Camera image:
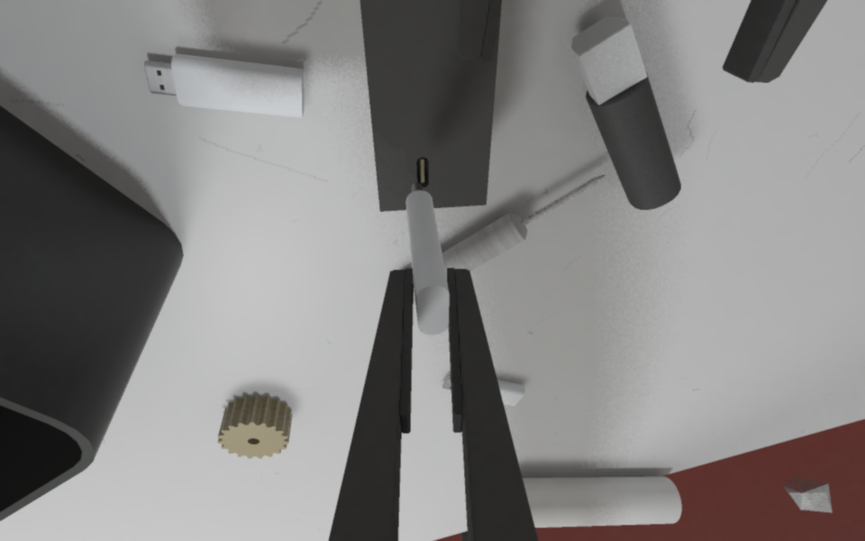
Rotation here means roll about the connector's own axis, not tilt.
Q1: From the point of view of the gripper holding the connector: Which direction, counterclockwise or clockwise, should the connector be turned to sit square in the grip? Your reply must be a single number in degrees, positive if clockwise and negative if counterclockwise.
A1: 1
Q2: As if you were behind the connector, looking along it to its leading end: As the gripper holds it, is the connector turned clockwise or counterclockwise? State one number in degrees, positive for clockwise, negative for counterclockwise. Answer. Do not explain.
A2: -1
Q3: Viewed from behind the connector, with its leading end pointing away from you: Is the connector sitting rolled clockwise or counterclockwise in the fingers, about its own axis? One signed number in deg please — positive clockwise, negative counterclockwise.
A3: -1
